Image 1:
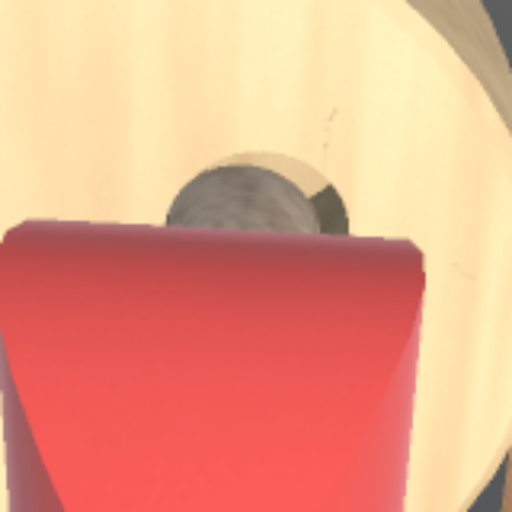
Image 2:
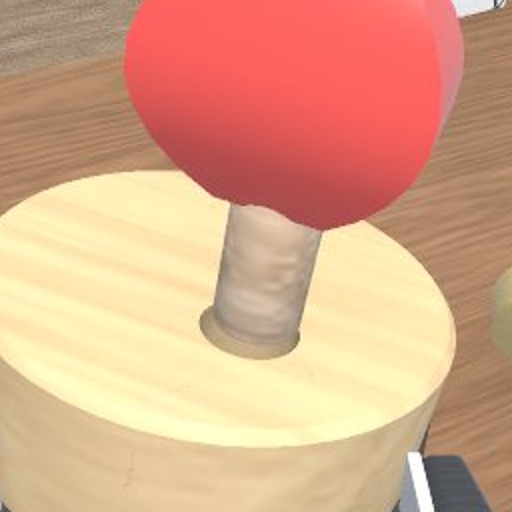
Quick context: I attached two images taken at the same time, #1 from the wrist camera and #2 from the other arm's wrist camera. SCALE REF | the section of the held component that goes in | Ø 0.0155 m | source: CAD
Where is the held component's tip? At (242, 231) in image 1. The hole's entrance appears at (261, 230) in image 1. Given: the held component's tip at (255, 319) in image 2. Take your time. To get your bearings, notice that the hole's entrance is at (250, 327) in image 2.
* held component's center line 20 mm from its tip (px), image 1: (228, 334)
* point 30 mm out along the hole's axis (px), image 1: (242, 394)
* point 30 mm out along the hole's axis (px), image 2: (282, 167)
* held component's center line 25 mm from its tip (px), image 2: (282, 189)
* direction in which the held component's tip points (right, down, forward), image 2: [-0.18, 0.85, 0.50]
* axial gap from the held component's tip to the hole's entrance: 0.8 mm
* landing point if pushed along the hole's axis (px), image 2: (255, 323)
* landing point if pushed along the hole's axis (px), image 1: (243, 227)
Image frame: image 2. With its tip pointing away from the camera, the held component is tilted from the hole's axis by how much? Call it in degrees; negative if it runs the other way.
0
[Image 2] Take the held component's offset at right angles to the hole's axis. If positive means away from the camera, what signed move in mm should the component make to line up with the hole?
-1.7 mm
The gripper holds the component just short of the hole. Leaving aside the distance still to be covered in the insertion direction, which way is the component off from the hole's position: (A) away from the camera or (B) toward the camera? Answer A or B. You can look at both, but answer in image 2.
A
